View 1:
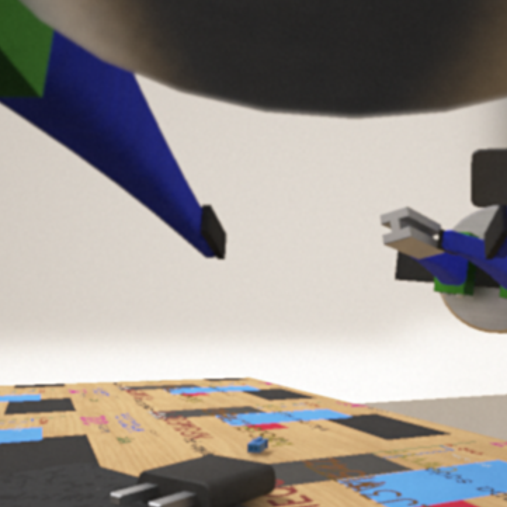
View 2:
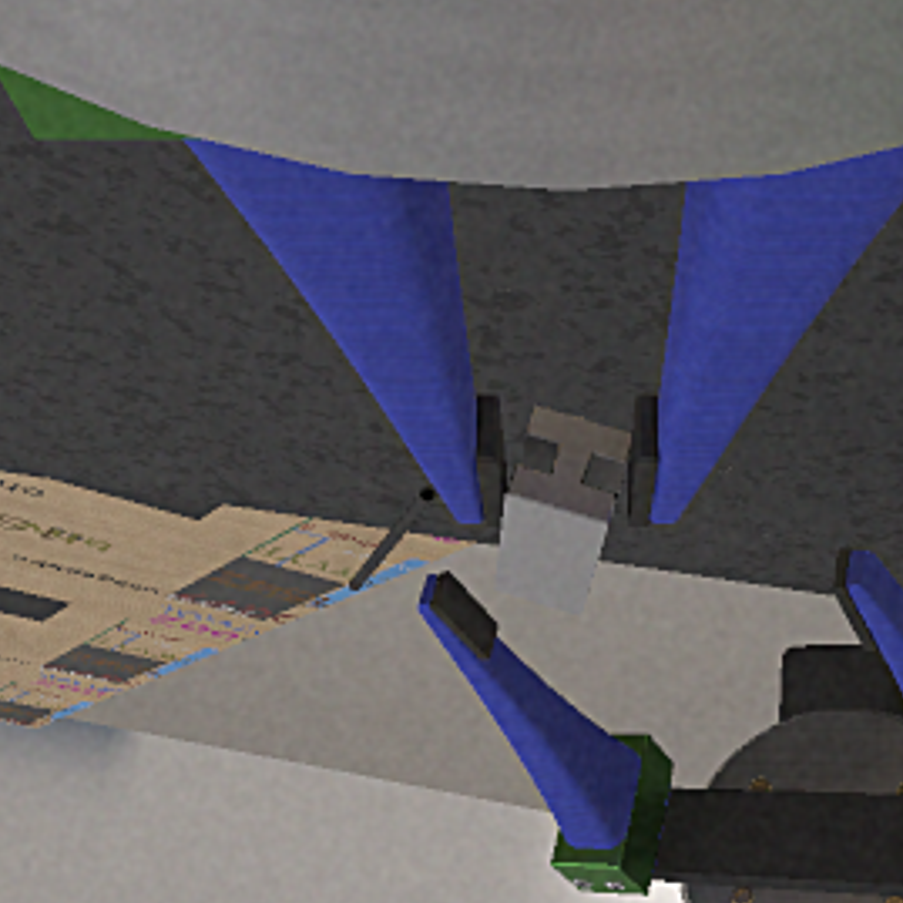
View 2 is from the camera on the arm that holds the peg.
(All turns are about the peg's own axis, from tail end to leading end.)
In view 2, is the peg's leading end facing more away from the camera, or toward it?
Away
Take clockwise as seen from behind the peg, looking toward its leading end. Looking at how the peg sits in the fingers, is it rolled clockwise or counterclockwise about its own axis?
Clockwise
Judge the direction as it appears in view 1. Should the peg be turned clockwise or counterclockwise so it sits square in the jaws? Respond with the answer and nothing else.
Clockwise
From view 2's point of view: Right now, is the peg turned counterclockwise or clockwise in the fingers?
Clockwise
